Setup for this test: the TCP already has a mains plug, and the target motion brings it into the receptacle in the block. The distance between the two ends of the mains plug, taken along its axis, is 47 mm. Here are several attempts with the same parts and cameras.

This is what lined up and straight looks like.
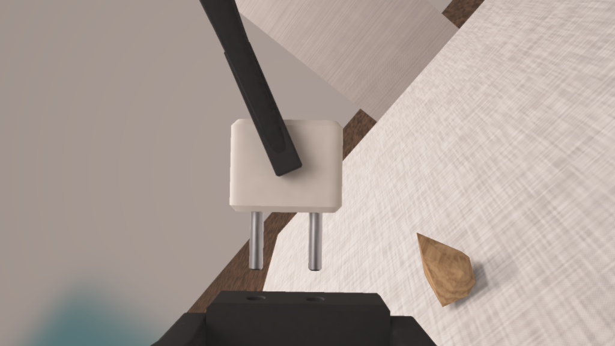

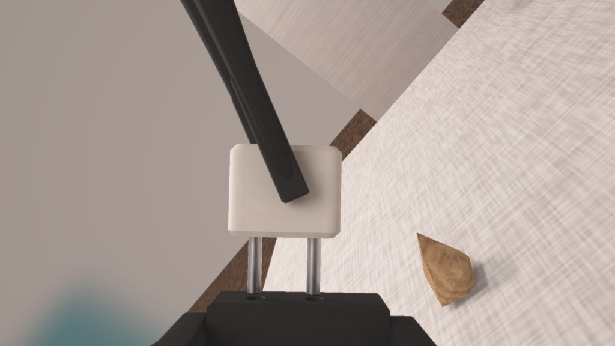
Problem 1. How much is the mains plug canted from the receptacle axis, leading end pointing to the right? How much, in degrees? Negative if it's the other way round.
0

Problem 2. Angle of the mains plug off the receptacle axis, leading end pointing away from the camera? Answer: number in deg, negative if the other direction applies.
0

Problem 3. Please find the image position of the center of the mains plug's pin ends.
(283, 293)

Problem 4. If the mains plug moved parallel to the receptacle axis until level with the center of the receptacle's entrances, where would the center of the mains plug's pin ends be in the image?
(283, 298)

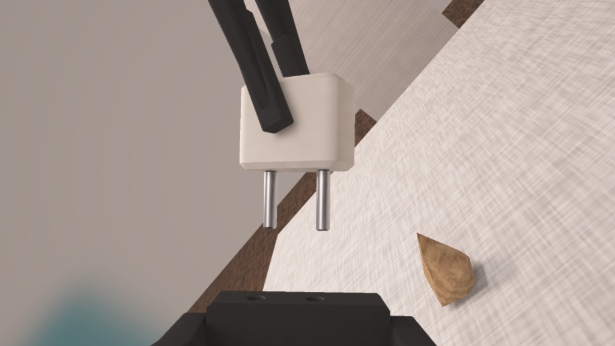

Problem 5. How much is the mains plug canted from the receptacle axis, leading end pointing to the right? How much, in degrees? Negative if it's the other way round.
0

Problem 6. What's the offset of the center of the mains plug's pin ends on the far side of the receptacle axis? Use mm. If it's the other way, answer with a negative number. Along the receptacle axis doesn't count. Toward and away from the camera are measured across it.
-1.5

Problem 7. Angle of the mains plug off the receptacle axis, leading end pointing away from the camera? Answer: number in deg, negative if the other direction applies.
-3

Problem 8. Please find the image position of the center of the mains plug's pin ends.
(295, 229)

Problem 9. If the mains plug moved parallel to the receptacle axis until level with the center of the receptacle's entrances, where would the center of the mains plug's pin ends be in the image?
(294, 299)

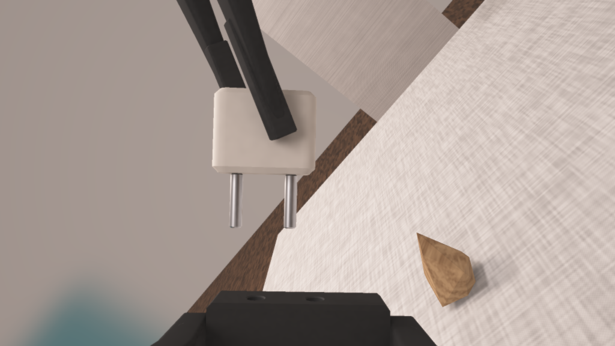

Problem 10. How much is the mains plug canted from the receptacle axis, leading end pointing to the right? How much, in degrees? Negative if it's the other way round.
0

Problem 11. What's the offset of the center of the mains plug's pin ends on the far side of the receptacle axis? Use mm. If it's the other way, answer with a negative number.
13.3

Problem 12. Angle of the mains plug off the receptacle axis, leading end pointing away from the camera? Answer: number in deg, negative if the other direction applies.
-1

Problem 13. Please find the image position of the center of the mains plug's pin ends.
(262, 227)

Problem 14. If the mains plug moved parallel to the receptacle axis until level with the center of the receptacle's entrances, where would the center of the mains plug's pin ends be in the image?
(261, 288)

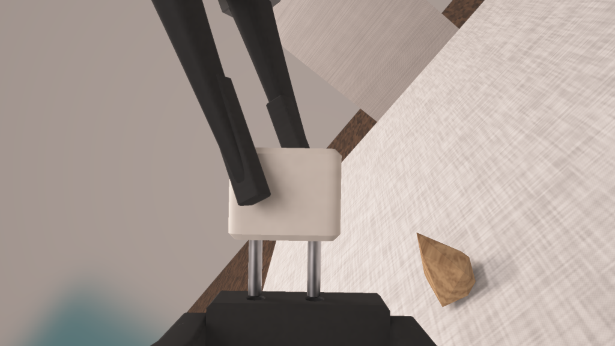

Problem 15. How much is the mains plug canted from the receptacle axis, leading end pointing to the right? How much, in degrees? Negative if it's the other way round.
0

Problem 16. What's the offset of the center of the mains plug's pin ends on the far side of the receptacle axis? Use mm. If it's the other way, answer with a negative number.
0.4

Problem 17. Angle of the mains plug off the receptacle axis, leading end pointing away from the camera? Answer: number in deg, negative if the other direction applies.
0

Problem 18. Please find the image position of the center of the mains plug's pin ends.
(284, 296)

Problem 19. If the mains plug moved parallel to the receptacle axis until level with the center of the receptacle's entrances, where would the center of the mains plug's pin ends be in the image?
(284, 298)

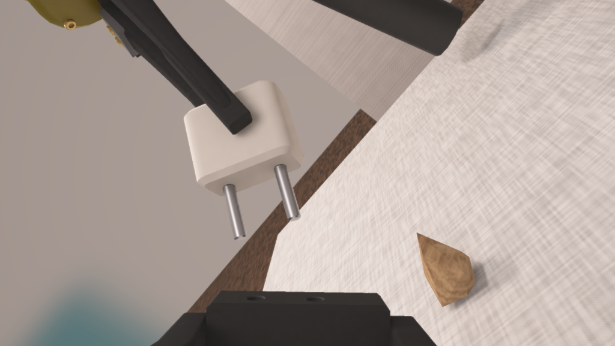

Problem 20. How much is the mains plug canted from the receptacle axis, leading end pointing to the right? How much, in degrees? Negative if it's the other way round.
16

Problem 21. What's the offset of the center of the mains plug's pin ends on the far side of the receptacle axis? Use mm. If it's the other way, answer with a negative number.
-0.4

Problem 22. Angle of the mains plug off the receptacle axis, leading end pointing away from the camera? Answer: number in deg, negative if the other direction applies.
-21

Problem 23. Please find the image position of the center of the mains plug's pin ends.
(267, 229)

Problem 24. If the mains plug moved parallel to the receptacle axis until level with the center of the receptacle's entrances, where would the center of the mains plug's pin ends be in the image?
(266, 298)

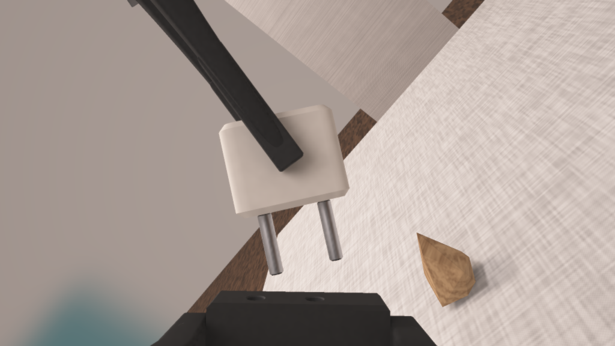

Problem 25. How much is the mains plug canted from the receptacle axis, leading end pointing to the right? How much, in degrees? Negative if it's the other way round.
13

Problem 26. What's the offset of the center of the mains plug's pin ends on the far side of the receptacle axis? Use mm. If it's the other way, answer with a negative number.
-5.7

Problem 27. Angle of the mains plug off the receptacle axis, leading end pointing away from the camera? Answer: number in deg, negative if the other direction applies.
-2

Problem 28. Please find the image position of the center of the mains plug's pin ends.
(307, 266)

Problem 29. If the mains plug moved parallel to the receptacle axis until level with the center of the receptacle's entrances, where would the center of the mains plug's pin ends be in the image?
(306, 303)

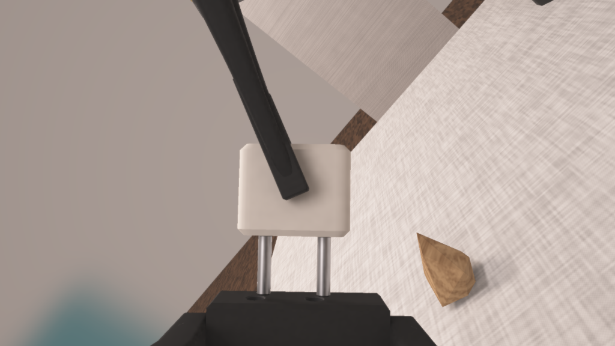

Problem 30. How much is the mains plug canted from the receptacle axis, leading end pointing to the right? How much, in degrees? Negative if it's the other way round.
0

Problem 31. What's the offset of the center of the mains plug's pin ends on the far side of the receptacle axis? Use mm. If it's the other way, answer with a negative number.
-2.0

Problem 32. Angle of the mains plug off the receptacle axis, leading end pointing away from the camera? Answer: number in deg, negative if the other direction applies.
-4

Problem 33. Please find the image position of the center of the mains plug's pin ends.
(293, 295)

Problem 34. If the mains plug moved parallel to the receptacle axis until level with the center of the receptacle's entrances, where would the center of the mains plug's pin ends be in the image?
(293, 300)
